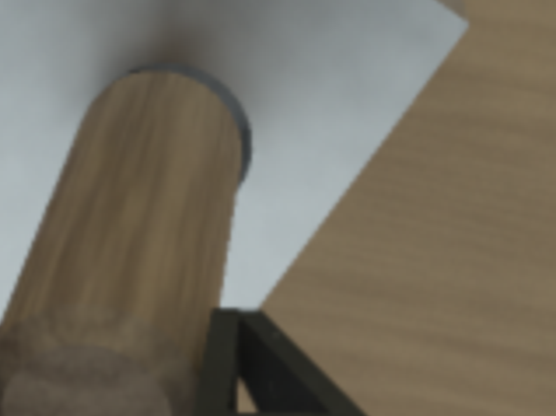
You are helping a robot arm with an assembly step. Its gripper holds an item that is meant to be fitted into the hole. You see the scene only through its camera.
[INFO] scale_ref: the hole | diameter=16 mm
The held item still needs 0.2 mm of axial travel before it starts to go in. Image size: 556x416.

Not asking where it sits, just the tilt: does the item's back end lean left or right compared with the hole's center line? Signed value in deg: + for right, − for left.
-1

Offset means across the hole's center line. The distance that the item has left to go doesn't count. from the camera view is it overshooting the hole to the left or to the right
to the left

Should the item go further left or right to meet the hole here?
right
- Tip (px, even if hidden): (161, 145)
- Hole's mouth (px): (169, 145)
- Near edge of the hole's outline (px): (188, 65)
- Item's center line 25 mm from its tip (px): (132, 252)
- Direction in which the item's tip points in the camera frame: [0.06, -0.54, 0.84]
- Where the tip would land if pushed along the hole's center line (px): (161, 144)
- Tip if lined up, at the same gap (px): (169, 145)
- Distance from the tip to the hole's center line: 1 mm
